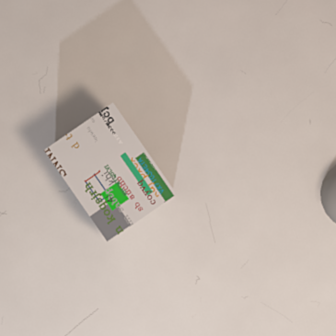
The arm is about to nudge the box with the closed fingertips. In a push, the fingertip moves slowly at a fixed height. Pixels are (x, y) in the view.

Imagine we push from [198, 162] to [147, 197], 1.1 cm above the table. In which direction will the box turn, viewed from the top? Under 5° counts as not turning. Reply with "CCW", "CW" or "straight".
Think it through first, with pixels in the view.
In the view, it goes mostly left.
The center of mass is at [111, 175].
The push's line passes below the center of mass.
Pushing left, below the center of mass, turns it clockwise.
Answer: CW
